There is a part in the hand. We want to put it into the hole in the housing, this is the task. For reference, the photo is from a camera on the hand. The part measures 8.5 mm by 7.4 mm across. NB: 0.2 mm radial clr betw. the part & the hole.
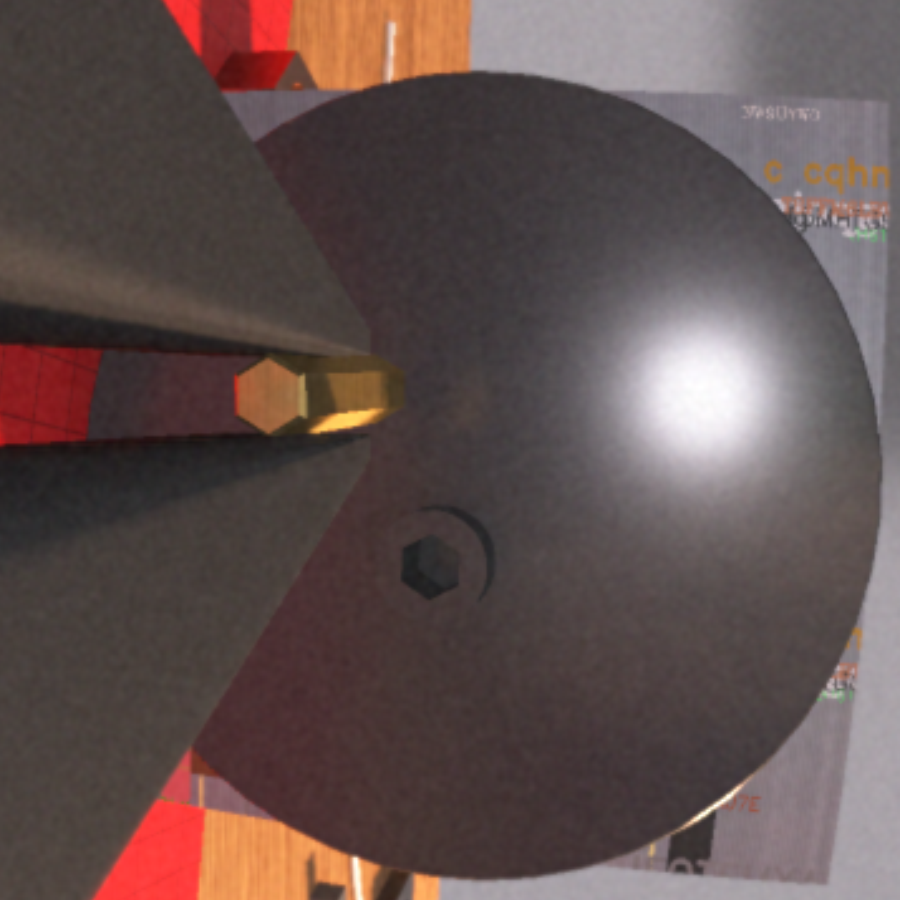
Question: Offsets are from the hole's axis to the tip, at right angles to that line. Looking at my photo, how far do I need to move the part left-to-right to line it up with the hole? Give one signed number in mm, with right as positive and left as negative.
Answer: +5 mm
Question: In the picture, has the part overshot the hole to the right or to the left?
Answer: It has overshot to the left.
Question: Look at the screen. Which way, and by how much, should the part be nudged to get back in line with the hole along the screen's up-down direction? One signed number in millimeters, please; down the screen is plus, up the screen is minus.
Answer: +23 mm
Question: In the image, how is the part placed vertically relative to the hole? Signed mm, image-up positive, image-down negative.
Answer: +23 mm
